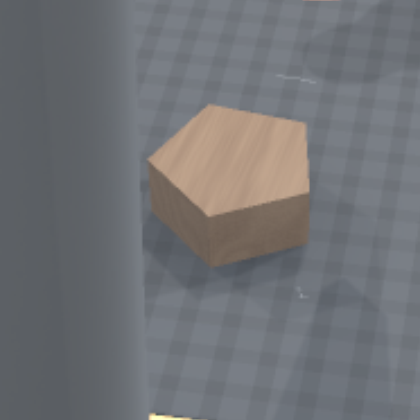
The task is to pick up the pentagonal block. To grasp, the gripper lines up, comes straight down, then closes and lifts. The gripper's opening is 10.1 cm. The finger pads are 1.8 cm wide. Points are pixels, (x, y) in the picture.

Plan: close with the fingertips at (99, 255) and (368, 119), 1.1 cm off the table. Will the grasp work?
Yes.
